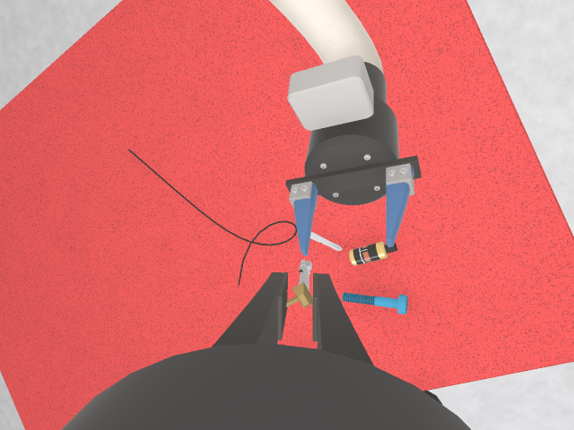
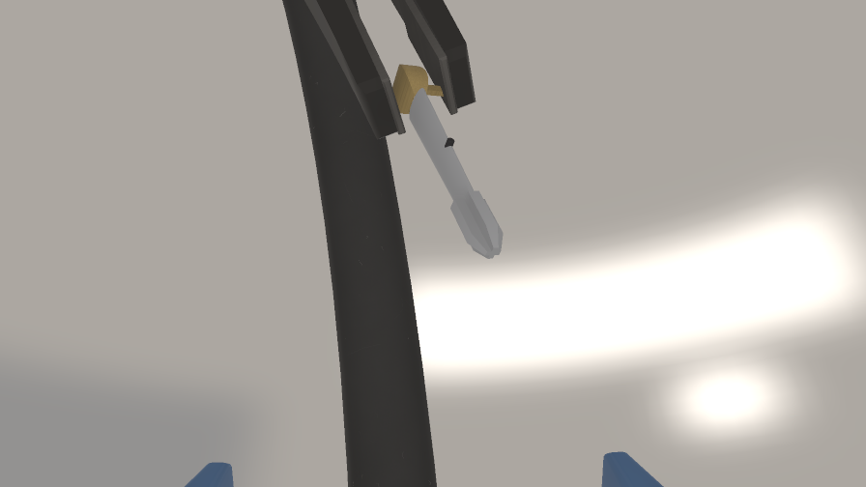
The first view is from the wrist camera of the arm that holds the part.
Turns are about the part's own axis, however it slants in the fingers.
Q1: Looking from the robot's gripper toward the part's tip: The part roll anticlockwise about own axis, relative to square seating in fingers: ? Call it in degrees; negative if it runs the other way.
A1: +30
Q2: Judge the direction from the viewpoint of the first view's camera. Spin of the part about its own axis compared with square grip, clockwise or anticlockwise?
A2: anticlockwise
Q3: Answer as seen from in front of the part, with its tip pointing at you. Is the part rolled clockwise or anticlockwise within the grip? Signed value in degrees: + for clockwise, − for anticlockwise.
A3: +30
